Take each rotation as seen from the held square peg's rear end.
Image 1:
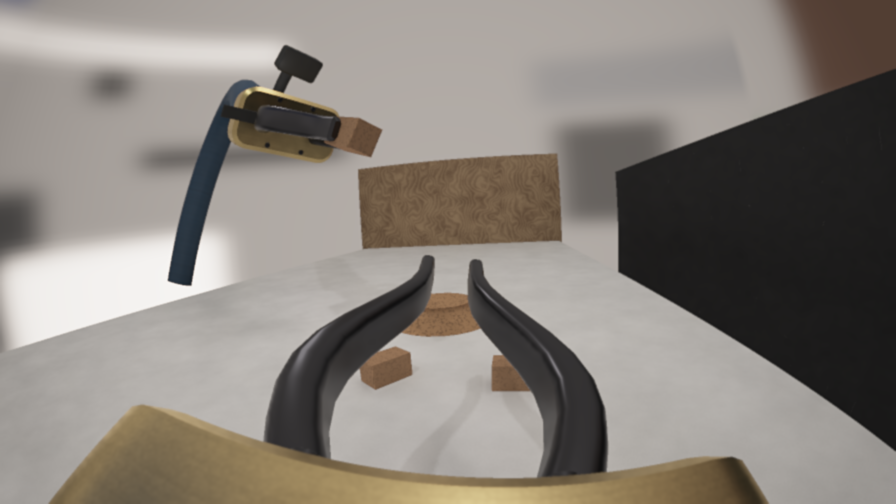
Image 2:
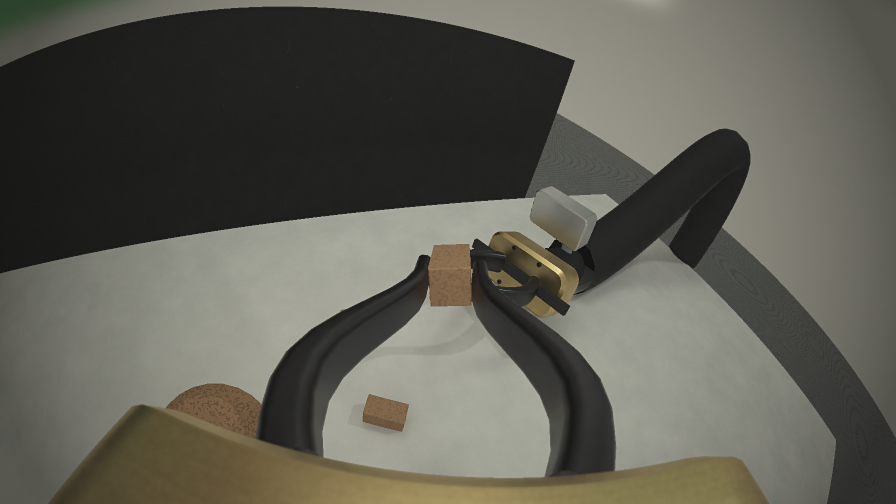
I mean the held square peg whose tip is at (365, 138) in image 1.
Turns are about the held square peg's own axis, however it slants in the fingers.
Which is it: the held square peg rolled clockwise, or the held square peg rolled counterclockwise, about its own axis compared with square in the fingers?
Counterclockwise
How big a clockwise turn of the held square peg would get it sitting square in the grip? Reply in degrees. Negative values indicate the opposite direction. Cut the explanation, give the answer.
7
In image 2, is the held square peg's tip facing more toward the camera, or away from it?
Away
